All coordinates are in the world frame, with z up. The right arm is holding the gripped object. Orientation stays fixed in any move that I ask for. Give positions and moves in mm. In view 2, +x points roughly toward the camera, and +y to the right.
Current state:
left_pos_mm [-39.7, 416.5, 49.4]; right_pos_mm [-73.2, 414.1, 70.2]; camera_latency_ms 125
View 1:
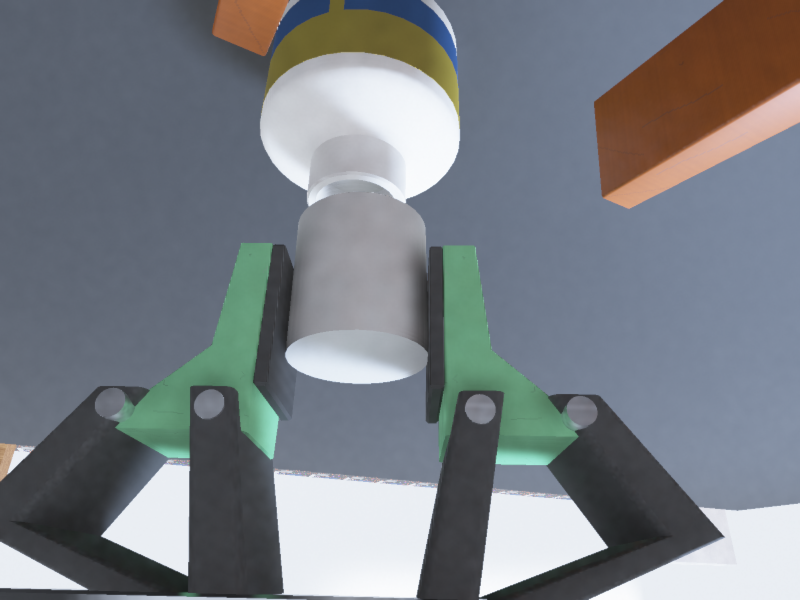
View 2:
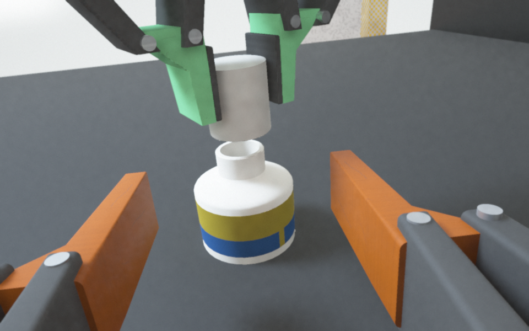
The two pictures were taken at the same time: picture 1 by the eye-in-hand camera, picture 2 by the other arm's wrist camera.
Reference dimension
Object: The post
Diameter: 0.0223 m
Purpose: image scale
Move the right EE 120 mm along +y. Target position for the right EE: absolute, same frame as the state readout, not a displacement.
[-73.2, 534.1, 70.2]

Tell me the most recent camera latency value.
125 ms

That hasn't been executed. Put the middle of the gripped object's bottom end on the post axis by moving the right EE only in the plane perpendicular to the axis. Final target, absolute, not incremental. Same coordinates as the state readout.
[-81.0, 411.7, 70.2]
